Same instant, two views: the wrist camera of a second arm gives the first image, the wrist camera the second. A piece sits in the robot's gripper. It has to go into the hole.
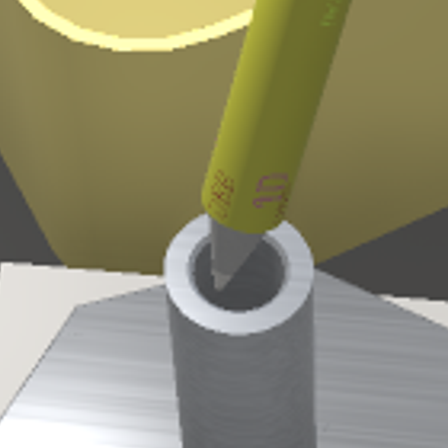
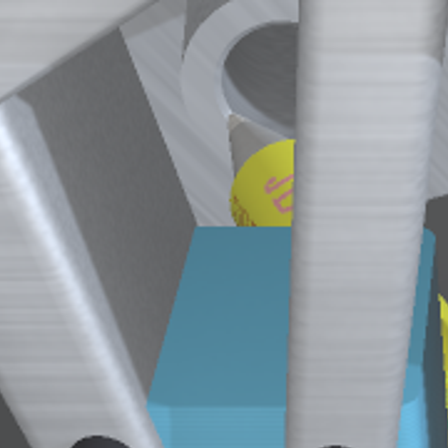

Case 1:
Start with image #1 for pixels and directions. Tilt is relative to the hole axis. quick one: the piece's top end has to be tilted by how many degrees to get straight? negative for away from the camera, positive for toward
+14°
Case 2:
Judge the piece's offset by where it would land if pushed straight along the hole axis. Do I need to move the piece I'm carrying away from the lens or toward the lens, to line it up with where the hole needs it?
I need to move it away from the lens.
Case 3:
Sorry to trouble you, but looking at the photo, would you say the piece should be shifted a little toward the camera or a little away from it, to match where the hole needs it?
away
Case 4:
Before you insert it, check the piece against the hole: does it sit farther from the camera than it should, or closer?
Closer
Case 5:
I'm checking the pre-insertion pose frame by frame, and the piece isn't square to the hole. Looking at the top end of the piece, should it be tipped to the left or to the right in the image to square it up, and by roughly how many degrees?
To the left, about 15°
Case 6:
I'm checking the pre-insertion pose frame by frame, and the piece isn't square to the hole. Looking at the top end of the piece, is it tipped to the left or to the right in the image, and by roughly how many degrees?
To the right, about 15°
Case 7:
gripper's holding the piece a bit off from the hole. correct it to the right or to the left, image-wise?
to the right
